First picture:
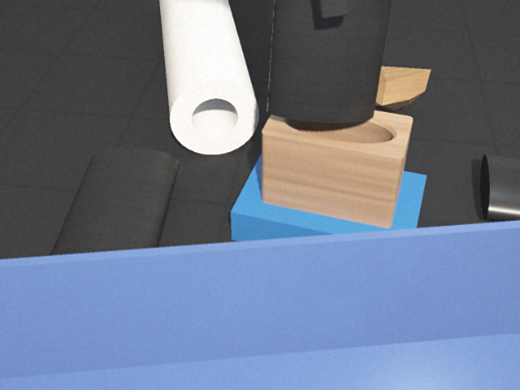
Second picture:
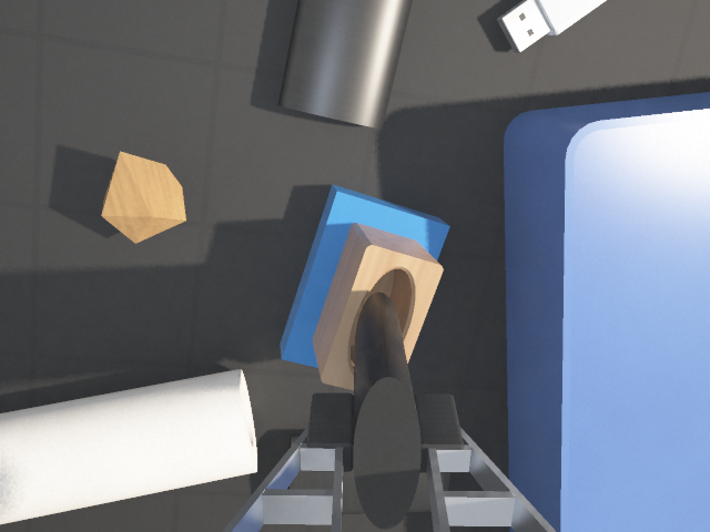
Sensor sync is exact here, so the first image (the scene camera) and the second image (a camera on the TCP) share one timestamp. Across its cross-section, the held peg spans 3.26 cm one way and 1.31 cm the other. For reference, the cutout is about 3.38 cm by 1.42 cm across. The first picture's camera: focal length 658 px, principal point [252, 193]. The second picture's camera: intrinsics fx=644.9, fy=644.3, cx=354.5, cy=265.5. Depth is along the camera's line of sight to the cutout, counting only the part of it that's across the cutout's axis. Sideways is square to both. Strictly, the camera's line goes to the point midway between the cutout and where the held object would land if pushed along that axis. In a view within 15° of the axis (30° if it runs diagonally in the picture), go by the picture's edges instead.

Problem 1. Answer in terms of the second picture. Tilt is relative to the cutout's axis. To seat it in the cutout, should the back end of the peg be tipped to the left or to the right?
right
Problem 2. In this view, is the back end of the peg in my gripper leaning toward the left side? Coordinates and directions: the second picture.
Yes
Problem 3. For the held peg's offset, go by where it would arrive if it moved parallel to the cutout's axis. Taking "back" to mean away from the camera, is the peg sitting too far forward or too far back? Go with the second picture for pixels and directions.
too far back
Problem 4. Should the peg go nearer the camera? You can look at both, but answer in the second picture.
Yes
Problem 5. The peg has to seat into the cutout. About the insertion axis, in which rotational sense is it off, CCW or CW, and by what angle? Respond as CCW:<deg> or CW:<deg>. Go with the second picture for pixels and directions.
CCW:18
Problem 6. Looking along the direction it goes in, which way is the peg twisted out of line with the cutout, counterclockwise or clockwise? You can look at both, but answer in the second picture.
It's twisted 18° counterclockwise out of line.
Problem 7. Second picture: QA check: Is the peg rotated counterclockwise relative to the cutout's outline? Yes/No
Yes
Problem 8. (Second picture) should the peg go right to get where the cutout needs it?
yes
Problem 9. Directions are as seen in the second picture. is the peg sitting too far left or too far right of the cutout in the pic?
too far left
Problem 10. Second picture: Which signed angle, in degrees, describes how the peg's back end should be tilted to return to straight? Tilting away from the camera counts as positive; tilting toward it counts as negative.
+7°
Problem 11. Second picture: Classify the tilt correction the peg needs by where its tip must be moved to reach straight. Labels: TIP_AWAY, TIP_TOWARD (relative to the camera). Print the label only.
TIP_TOWARD
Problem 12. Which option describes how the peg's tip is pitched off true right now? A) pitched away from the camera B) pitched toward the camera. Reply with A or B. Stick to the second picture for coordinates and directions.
A
